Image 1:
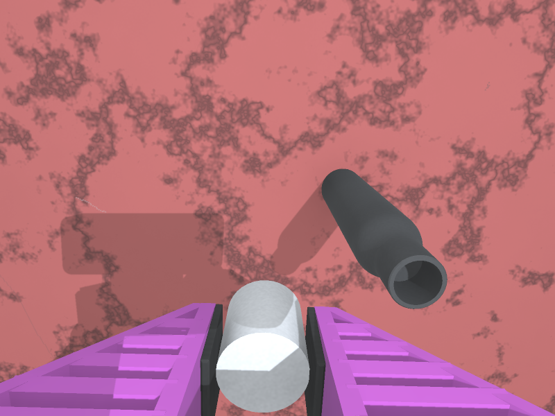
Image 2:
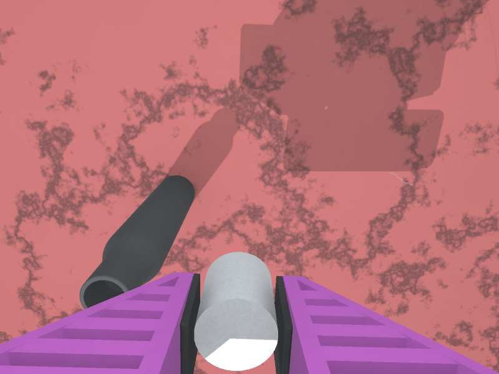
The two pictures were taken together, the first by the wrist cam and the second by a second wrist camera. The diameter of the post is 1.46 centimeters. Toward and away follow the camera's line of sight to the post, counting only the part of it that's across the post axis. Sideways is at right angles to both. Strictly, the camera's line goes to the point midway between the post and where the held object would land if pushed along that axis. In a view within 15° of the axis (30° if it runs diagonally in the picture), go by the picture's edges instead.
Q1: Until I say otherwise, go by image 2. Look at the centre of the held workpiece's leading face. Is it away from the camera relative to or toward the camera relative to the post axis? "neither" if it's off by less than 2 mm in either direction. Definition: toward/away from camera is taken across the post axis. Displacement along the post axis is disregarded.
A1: toward
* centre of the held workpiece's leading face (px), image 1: [264, 313]
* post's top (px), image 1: [418, 283]
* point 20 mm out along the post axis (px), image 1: [455, 329]
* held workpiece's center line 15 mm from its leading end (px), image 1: [263, 351]
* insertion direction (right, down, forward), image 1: [-0.01, -0.26, 0.97]
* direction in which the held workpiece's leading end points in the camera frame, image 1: [-0.01, -0.26, 0.97]
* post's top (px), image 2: [105, 299]
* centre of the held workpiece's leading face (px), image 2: [238, 281]
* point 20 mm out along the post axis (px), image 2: [70, 349]
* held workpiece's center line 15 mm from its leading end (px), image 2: [236, 315]
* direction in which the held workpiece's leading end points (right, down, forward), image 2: [0.00, -0.26, 0.97]
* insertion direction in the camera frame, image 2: [0.00, -0.26, 0.97]
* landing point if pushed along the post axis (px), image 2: [238, 277]
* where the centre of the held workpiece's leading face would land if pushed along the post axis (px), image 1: [264, 308]
